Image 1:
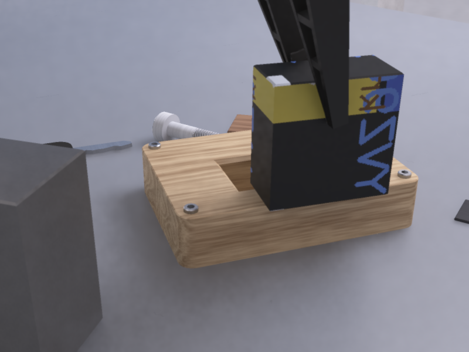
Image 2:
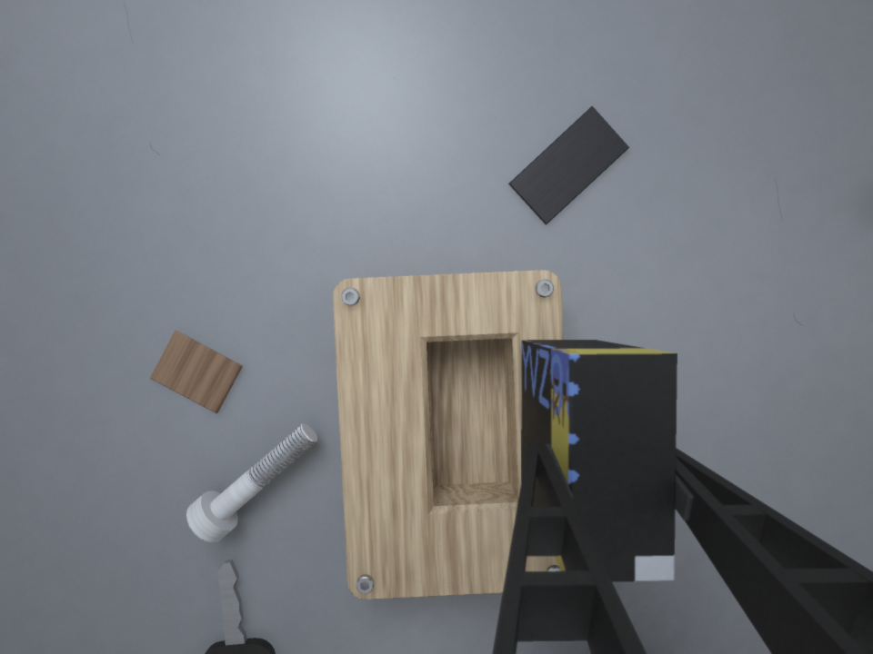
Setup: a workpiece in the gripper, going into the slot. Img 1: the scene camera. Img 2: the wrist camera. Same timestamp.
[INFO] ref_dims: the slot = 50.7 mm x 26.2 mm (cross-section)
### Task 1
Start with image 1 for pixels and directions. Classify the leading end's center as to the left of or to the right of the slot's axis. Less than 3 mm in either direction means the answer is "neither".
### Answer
right
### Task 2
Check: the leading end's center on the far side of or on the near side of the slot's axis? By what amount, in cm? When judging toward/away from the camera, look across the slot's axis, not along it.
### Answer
2.2 cm to the near side
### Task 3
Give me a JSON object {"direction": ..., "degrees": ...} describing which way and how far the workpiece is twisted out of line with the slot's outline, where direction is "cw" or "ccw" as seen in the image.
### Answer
{"direction": "cw", "degrees": 2}
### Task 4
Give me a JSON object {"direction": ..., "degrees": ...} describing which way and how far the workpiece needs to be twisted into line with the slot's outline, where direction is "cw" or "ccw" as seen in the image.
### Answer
{"direction": "ccw", "degrees": 2}
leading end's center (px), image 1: (318, 189)
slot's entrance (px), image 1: (288, 165)
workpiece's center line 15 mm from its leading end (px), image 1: (321, 153)
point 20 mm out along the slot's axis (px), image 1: (290, 119)
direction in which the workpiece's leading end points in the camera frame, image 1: [-0.01, 0.89, 0.46]
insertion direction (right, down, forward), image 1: [-0.01, 0.89, 0.45]
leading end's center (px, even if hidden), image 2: (557, 416)
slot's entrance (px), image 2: (473, 424)
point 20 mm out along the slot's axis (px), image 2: (480, 442)
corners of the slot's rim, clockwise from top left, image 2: (426, 342), (513, 338), (519, 504), (433, 508)
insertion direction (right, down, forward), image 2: [-0.01, -0.04, 1.00]
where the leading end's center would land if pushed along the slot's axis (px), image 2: (555, 415)
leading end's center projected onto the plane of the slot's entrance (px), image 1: (317, 192)
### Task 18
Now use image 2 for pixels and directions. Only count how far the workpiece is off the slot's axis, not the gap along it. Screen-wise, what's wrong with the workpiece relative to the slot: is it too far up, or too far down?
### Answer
It's too far up on the screen.
